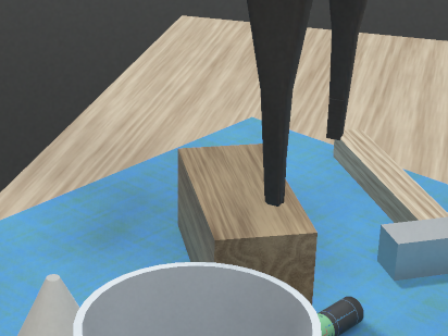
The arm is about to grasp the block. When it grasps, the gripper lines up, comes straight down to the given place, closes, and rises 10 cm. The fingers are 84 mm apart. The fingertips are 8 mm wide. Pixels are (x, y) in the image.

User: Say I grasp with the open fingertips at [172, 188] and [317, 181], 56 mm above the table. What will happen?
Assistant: The fingers miss it, and close on air.
